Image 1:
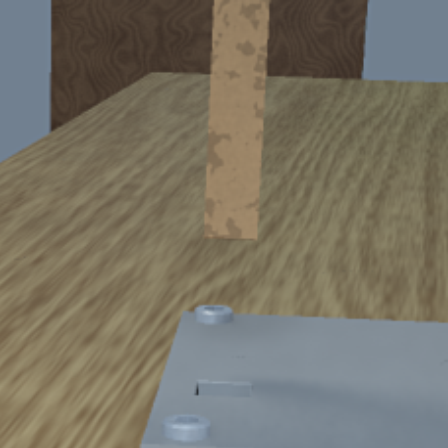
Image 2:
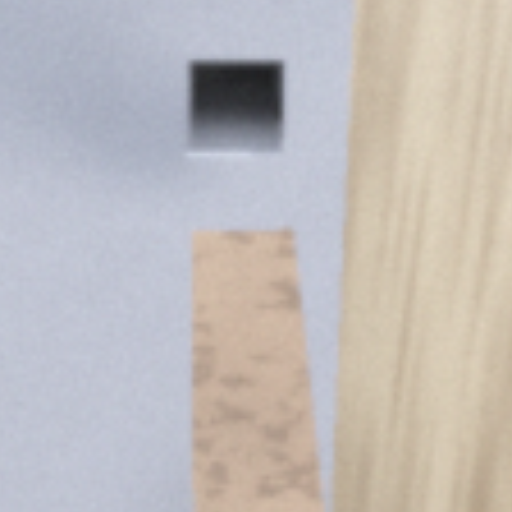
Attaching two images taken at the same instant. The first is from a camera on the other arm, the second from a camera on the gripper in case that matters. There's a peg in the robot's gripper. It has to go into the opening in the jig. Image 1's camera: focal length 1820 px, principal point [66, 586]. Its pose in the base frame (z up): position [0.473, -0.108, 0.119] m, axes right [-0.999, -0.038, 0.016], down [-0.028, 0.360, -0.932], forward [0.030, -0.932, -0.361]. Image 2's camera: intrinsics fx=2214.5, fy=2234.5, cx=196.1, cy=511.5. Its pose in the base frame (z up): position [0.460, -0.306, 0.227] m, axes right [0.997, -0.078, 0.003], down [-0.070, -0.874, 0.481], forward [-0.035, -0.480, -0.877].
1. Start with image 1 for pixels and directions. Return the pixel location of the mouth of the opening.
[223, 388]
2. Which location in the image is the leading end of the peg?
[230, 234]
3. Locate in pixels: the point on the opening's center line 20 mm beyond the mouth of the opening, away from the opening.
[230, 251]
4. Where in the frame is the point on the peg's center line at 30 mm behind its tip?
[241, 17]
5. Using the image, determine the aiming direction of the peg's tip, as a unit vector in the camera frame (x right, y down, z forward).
[-0.02, 0.93, 0.36]
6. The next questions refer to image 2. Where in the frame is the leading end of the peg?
[242, 276]
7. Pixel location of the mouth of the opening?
[235, 108]
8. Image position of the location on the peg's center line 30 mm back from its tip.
[252, 462]
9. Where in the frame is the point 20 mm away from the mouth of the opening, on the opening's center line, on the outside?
[240, 196]
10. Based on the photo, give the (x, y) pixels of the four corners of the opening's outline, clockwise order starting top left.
[189, 62], [284, 63], [281, 154], [188, 153]
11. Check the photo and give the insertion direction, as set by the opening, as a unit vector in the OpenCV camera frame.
[0.00, -0.48, 0.88]
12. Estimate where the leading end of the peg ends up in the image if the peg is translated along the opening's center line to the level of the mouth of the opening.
[237, 176]
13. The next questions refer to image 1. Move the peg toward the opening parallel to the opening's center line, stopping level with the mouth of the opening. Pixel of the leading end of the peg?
[223, 378]
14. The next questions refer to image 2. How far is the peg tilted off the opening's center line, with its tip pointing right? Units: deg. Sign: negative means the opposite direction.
0
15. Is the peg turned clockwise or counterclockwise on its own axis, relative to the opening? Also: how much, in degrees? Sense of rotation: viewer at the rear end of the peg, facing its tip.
Counterclockwise, 1 degree
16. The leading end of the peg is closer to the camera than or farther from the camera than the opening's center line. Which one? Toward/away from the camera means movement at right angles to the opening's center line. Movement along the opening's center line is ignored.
Farther
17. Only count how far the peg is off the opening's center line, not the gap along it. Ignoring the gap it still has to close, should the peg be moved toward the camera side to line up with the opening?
Yes
